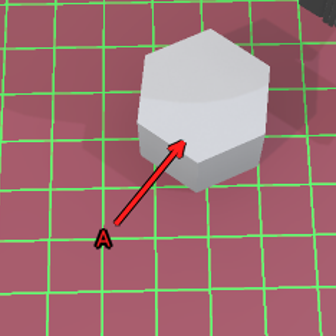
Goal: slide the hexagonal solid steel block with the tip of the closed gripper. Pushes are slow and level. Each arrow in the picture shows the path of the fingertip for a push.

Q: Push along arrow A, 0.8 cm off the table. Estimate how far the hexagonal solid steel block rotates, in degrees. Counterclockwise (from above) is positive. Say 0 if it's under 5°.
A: 0
